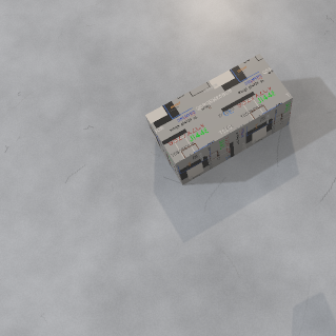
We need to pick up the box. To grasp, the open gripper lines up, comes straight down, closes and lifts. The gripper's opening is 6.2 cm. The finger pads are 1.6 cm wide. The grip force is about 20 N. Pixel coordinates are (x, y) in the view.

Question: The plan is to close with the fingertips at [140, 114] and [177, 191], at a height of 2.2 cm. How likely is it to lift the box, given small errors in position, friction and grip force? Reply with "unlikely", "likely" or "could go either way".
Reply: likely
